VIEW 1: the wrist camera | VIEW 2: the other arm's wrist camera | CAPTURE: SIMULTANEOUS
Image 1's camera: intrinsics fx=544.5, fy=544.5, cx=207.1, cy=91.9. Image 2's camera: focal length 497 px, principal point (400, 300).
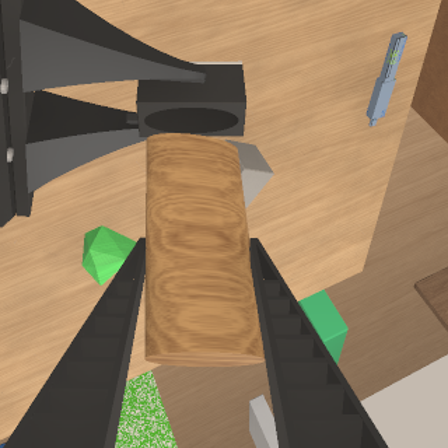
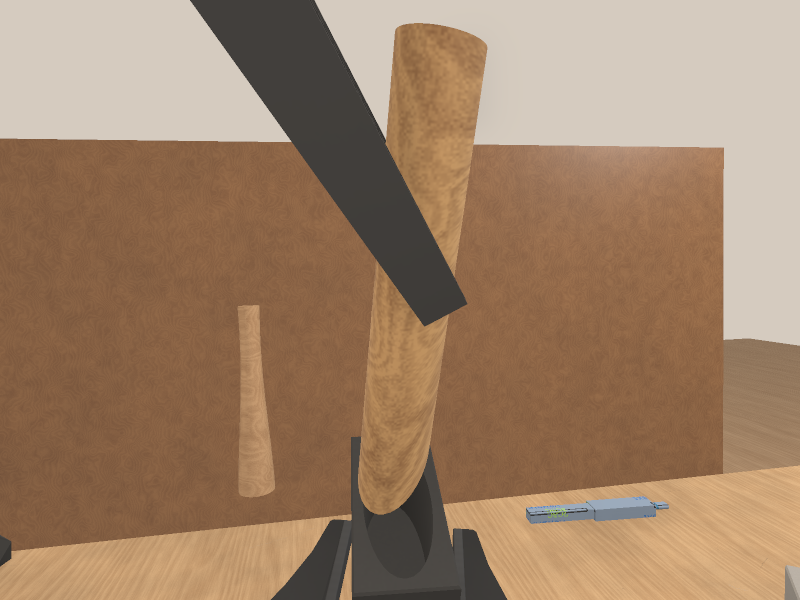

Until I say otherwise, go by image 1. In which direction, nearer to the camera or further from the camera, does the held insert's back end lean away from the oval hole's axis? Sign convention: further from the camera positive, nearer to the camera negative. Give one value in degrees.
4.3
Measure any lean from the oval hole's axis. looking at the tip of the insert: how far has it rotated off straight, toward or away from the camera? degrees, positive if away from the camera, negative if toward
-4.3°
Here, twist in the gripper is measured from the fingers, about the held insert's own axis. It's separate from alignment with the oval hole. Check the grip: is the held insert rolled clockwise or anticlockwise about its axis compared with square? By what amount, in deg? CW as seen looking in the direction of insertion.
Clockwise, 16.6 degrees
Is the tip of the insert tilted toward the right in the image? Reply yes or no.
no
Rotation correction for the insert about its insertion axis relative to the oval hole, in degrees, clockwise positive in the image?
-16.4
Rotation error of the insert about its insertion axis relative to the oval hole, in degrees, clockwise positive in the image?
+16.4
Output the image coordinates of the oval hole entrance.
(191, 120)
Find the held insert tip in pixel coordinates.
(193, 145)
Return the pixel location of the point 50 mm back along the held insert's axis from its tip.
(201, 282)
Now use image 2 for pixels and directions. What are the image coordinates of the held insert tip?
(396, 450)
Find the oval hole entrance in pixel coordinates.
(396, 499)
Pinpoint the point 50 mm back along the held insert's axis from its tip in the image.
(426, 191)
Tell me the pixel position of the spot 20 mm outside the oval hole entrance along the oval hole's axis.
(399, 419)
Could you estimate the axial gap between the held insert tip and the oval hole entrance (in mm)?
12 mm
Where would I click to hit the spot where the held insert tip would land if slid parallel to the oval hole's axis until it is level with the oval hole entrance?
(394, 497)
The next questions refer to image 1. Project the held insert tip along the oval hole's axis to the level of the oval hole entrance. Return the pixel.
(192, 120)
